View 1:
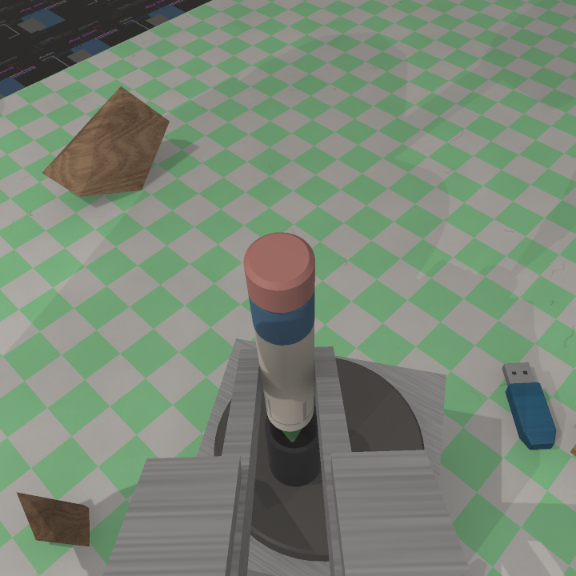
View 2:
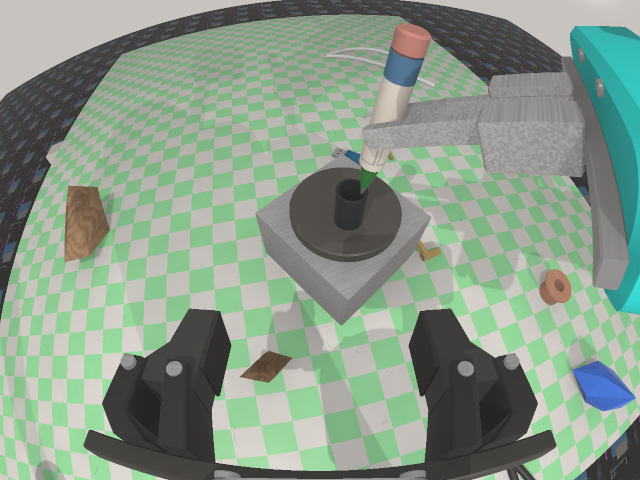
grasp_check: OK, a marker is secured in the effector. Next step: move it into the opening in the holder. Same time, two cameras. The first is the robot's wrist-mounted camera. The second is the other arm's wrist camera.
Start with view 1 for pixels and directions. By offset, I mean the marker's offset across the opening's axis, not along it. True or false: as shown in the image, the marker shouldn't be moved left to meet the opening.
True
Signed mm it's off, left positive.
1 mm
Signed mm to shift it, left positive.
-1 mm
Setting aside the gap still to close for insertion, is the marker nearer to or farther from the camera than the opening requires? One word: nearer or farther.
nearer
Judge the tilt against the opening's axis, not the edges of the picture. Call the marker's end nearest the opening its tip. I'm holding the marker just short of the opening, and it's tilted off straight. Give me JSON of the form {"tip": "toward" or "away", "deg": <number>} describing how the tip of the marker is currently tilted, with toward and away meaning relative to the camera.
{"tip": "away", "deg": 6}
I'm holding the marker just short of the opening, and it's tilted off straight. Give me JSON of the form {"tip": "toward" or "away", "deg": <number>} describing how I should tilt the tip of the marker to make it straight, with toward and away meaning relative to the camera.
{"tip": "toward", "deg": 6}
